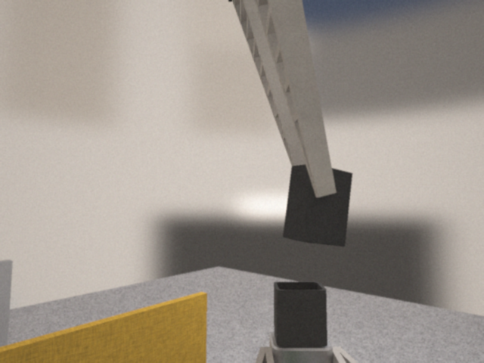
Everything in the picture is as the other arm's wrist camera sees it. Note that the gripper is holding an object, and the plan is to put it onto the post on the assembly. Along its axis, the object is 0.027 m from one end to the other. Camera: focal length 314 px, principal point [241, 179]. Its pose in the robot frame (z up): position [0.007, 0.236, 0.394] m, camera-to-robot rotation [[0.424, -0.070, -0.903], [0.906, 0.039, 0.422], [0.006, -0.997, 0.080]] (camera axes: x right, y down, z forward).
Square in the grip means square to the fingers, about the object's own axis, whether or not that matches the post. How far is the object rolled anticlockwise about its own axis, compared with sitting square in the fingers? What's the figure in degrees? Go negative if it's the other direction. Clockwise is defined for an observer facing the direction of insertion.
26

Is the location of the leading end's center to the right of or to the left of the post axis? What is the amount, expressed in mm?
5.4 mm right

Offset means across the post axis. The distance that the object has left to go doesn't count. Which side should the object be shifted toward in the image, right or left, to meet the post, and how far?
Left, 5.4 mm

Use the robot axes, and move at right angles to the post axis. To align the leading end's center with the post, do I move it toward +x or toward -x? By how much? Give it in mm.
2.7 mm -x

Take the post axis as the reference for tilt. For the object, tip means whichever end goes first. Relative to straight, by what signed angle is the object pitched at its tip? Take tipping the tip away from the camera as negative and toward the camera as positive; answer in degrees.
+3°

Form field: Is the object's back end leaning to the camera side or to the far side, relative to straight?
The back end leans 3° to the far side.

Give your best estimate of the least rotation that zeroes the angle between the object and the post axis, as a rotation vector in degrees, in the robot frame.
[8, -2, 0]

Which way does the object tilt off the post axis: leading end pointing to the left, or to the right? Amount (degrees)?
8° left

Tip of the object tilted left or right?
Left

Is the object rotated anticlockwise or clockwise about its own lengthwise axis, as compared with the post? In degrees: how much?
26° anticlockwise

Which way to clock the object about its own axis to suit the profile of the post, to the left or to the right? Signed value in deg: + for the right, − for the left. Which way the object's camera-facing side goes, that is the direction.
-26

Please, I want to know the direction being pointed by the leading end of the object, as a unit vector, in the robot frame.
[-0.03, -0.14, -0.99]
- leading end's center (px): [313, 241]
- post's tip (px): [298, 285]
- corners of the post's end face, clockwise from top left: [273, 281], [318, 281], [327, 290], [276, 290]
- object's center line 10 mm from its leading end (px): [316, 214]
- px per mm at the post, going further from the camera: 0.7
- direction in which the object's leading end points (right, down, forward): [-0.14, 0.98, -0.11]
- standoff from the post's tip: 15.7 mm
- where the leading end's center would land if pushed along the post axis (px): [314, 286]
